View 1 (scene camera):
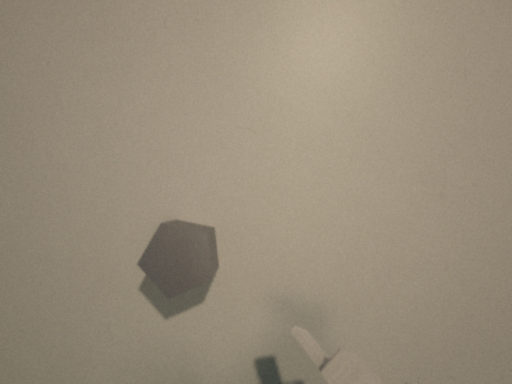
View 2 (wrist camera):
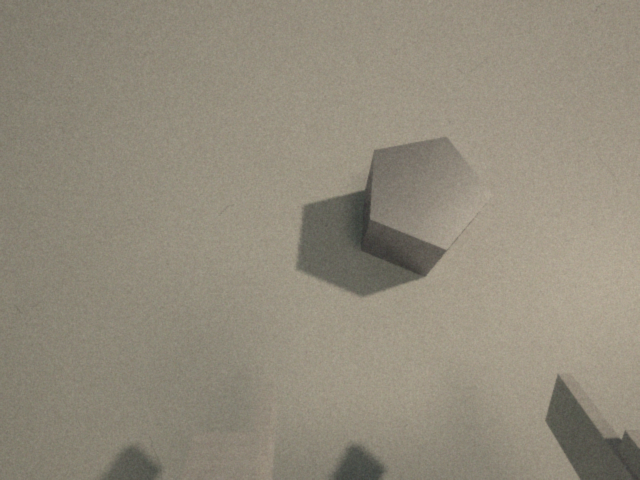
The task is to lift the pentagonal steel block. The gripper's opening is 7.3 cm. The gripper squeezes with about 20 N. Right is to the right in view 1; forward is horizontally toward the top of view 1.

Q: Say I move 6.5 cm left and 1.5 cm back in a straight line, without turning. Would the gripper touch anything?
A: No
